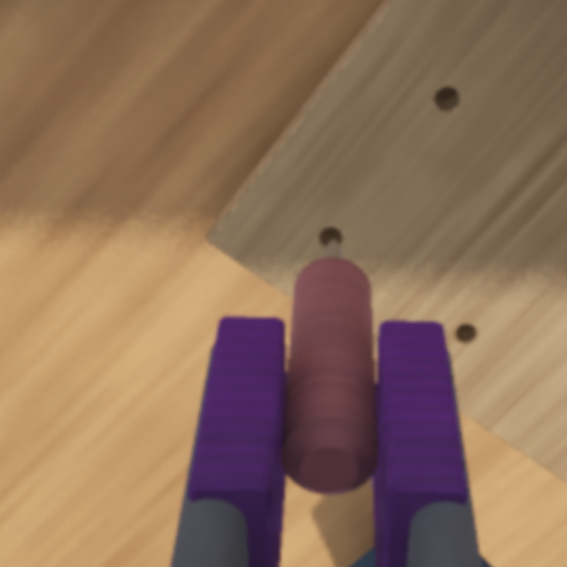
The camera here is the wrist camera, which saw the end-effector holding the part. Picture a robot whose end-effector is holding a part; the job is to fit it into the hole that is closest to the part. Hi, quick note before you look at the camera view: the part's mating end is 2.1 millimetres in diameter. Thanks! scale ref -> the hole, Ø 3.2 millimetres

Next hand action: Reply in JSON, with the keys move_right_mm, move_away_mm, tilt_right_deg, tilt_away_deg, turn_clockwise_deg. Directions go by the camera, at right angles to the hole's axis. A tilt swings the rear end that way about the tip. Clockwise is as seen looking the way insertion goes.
{"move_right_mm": -0.3, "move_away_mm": 0.7, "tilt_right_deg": 0, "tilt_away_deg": -1, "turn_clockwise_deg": 0}
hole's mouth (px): [331, 238]
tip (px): [333, 239]
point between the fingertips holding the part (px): [331, 397]
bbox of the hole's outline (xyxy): [319, 227, 343, 249]
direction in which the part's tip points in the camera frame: [-0.06, -0.59, 0.81]
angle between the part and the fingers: 0°
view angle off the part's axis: 26°
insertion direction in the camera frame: [-0.06, -0.57, 0.82]
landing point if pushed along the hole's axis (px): [333, 234]
